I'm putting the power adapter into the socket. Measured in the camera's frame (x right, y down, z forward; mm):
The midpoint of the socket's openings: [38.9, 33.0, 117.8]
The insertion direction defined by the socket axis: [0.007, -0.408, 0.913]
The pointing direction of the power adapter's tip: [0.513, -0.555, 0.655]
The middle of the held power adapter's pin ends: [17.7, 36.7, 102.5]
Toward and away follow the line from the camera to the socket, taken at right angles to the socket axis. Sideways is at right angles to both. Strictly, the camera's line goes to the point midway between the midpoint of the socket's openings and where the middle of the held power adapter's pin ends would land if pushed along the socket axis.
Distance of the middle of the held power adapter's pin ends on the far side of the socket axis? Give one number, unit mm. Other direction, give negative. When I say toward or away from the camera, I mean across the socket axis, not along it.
-9.9

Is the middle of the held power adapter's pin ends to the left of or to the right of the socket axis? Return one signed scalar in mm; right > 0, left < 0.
-18.9

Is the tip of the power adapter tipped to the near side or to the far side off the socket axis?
Near side

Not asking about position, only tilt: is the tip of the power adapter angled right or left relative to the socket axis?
Right
